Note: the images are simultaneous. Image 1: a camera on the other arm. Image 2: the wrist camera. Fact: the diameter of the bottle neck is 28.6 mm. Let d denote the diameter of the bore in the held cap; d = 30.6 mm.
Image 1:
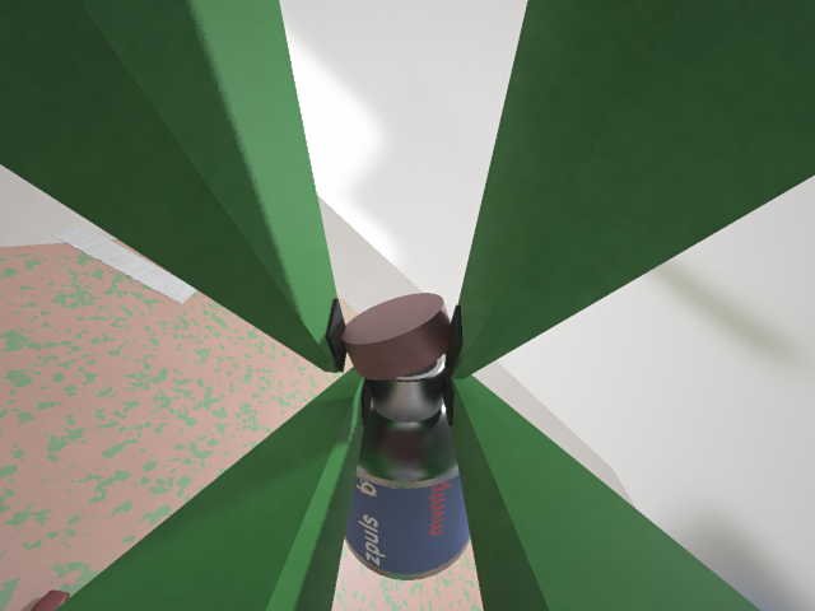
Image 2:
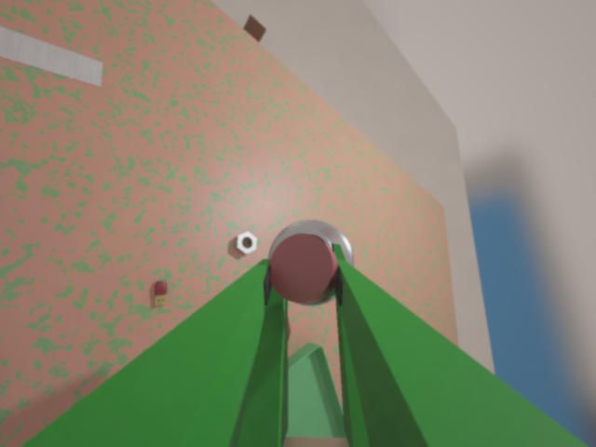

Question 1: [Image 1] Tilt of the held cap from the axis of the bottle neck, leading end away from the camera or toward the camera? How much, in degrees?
Toward, 1.0°
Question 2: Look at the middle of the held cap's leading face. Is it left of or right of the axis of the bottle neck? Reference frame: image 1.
Left
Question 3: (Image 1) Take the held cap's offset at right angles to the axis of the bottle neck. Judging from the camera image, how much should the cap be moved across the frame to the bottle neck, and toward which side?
1 mm toward the right
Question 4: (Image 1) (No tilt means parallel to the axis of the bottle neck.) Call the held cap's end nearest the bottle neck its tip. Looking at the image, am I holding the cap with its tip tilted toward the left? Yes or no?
No
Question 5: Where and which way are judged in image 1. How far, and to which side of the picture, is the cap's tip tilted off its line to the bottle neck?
18.1° to the right
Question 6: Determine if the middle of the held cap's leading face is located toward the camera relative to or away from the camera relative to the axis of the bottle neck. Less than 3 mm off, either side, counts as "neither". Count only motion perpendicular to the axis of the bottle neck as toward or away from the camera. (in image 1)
Toward
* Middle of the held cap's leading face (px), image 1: (403, 348)
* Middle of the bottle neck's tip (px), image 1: (407, 359)
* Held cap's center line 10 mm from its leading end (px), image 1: (394, 322)
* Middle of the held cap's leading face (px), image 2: (307, 269)
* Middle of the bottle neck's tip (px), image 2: (309, 251)
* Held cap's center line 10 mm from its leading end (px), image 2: (301, 267)
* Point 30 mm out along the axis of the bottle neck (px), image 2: (308, 238)
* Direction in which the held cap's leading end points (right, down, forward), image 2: [0.38, 0.32, 0.87]
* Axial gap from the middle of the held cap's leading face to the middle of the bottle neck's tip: 12 mm
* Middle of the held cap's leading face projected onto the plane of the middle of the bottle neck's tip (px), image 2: (308, 272)
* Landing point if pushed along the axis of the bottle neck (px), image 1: (403, 378)
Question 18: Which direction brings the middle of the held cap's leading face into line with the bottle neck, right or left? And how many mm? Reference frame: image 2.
Right, 1 mm
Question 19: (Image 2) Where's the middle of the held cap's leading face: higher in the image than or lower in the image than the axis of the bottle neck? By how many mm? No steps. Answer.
Lower, 13 mm
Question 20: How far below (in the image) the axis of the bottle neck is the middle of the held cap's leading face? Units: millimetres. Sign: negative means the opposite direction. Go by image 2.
13
